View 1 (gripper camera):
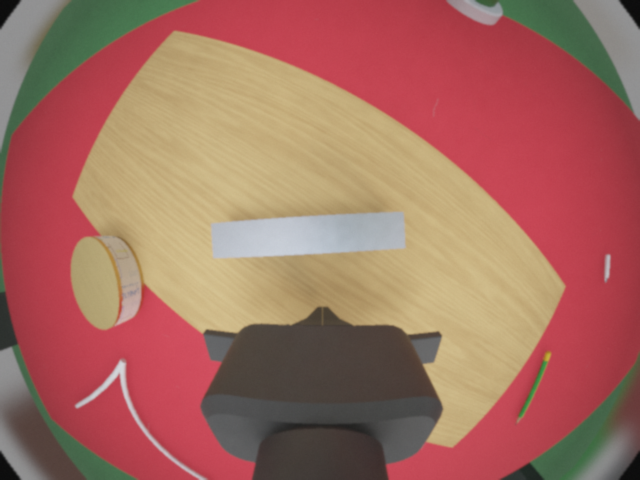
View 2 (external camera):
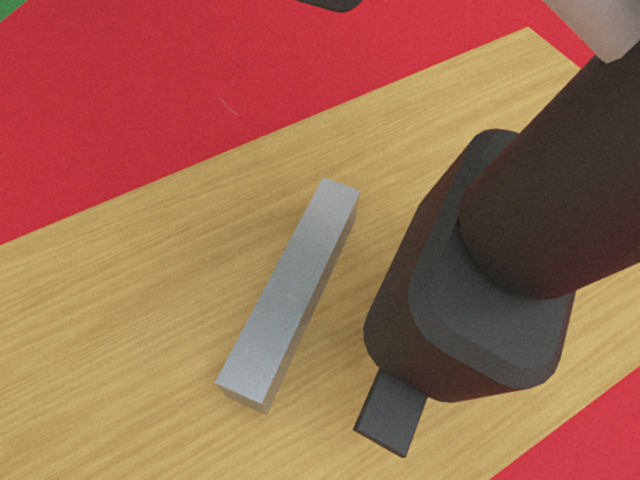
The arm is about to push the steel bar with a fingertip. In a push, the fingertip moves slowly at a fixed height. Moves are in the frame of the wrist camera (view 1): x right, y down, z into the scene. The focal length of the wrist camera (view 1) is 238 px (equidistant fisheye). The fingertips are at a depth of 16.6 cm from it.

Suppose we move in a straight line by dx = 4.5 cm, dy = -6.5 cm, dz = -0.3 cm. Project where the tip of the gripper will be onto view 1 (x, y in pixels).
(387, 218)

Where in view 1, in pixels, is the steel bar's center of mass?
(307, 235)

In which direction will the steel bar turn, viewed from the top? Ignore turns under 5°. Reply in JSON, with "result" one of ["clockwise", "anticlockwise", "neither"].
{"result": "anticlockwise"}
